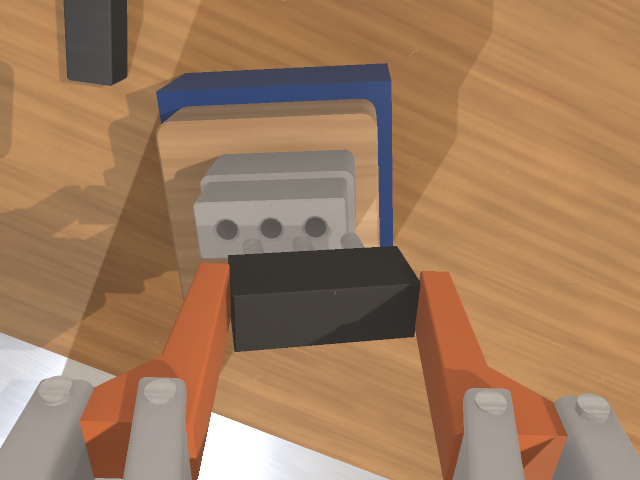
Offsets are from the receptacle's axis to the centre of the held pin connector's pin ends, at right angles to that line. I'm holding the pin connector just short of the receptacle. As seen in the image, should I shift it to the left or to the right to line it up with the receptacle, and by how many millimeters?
To the left, 8 mm

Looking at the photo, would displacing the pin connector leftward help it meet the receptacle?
Yes

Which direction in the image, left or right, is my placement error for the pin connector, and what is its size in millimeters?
Right, 8 mm

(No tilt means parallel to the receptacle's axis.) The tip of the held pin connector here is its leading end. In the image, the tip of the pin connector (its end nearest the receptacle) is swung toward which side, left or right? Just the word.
left

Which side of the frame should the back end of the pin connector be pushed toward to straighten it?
Left

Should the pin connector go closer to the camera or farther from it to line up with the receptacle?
Farther

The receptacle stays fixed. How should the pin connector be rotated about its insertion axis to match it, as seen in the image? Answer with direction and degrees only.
counterclockwise 5 degrees

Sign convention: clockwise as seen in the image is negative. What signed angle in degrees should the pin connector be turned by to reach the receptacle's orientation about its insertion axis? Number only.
5

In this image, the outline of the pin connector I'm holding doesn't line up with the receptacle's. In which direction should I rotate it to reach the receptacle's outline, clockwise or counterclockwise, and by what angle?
Counterclockwise, 5°.
